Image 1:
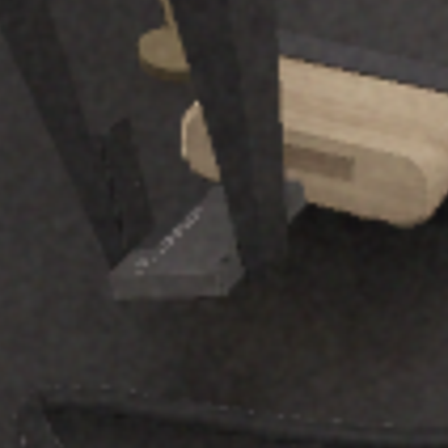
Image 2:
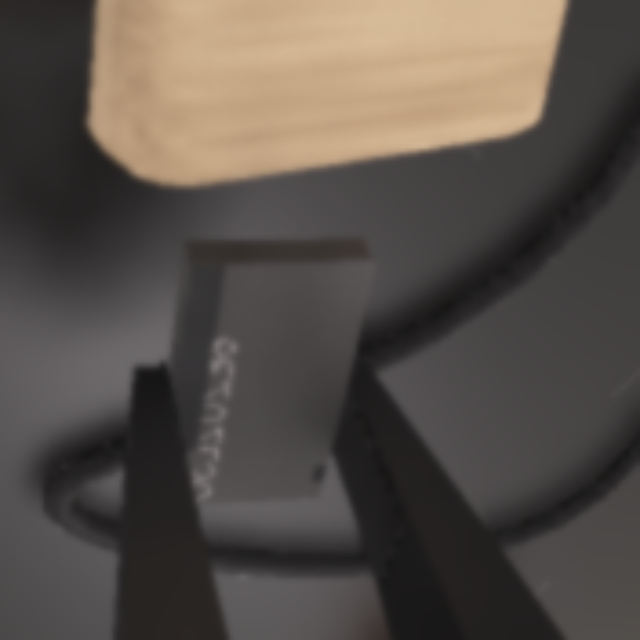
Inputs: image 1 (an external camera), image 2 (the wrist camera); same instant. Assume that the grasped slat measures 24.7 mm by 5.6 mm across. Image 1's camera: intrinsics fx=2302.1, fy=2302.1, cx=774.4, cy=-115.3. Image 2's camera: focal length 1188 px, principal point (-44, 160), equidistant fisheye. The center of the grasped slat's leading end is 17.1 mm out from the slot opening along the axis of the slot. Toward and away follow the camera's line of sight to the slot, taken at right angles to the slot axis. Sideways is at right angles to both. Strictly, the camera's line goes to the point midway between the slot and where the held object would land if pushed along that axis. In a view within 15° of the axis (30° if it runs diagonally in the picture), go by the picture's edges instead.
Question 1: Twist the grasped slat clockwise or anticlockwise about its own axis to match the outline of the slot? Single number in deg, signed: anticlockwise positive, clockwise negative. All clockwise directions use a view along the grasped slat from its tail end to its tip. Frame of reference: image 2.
-16.2
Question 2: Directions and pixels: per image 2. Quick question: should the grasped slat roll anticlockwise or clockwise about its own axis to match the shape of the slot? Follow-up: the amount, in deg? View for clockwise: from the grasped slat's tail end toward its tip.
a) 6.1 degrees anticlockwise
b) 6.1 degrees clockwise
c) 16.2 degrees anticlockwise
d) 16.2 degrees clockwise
d
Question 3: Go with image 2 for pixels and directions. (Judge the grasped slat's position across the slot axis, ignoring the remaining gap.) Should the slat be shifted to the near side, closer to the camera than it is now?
No
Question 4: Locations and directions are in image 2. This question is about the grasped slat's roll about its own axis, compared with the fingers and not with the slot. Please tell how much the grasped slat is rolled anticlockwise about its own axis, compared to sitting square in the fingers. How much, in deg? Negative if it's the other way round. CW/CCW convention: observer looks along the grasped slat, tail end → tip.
0.0
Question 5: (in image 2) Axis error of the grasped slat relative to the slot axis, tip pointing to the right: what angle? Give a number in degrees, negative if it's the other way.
-0.7
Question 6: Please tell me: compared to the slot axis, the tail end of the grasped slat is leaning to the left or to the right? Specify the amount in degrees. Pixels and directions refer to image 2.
Right, 0.7 degrees
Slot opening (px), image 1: (301, 159)
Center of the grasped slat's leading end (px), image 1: (253, 192)
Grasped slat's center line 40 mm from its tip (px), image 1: (172, 279)
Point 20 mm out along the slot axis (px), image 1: (264, 198)
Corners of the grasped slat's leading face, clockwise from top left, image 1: (199, 183), (302, 178), (307, 201), (205, 206)
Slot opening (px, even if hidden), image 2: (330, 132)
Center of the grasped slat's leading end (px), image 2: (280, 250)
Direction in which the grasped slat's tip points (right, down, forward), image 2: [0.00, -0.87, -0.48]
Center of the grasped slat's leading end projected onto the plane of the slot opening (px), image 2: (300, 133)
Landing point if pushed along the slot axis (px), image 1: (285, 159)
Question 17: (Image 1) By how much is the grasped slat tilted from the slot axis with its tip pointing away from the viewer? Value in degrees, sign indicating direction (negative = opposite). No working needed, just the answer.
0.7
